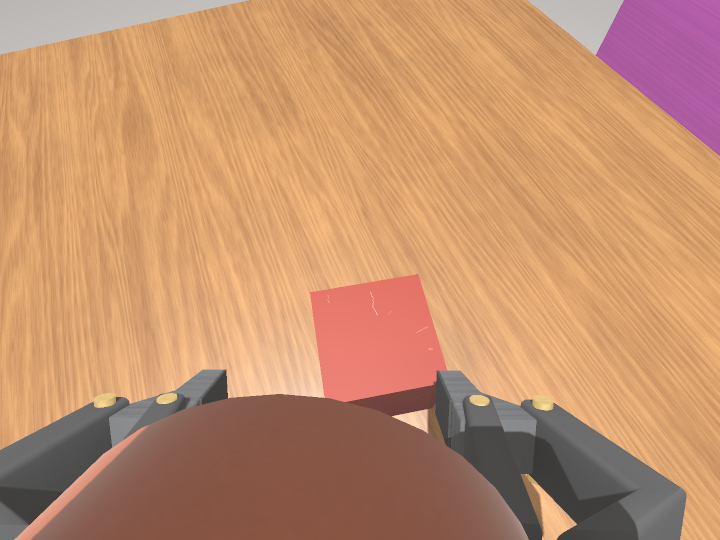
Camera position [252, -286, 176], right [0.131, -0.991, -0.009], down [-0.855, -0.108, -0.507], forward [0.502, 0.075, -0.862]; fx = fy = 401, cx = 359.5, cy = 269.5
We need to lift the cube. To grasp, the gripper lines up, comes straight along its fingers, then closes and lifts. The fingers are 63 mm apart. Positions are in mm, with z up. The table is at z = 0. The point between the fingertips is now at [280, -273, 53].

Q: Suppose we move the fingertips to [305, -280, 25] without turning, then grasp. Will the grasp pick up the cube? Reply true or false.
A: true
